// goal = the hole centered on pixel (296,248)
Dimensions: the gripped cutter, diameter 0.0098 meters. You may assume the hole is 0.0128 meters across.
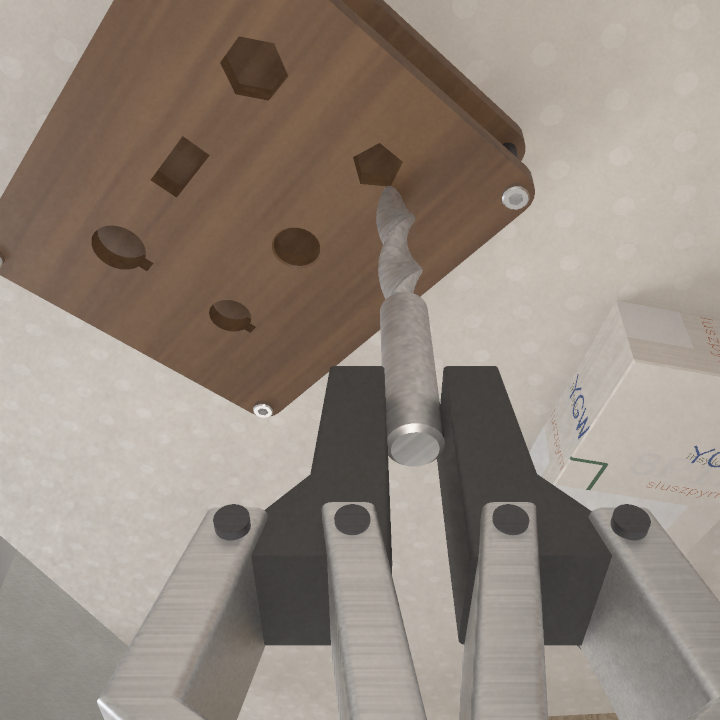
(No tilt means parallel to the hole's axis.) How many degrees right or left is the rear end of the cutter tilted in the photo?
2° right.
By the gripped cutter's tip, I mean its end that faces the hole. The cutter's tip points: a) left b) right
a
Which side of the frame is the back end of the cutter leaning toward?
Right
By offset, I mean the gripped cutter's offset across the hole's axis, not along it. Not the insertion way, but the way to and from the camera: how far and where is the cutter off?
19.6 mm too close to the camera
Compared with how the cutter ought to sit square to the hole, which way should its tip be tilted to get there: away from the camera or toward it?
Toward it
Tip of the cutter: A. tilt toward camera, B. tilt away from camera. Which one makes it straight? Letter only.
A
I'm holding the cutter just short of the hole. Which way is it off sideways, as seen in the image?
Right.
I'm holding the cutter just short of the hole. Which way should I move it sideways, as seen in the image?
Left.
